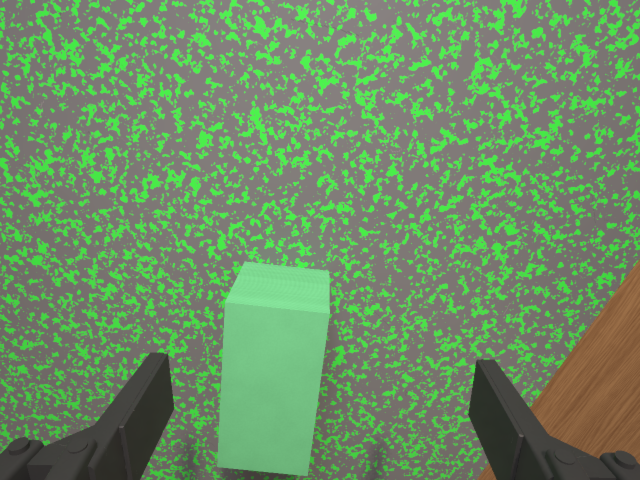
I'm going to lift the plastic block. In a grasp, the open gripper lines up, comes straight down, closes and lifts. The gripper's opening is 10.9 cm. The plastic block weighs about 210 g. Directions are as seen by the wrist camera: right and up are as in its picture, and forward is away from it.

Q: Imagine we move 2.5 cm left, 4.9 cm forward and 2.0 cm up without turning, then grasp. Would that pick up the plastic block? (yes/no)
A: yes

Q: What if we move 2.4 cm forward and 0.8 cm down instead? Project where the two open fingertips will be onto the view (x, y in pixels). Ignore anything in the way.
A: (191, 380) and (451, 386)

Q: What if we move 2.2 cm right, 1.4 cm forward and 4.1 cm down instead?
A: (238, 472) and (515, 479)

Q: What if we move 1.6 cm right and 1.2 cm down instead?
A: (216, 415) and (517, 421)

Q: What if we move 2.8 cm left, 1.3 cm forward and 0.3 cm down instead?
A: (111, 377) and (388, 383)

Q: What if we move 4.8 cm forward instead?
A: (206, 348) and (436, 353)

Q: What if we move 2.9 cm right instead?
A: (252, 381) and (553, 387)
